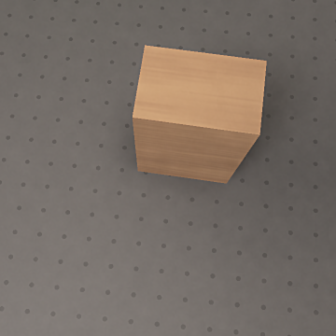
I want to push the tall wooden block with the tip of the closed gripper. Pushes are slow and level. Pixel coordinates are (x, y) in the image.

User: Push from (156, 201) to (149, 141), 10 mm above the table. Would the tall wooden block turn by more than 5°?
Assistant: Yes.
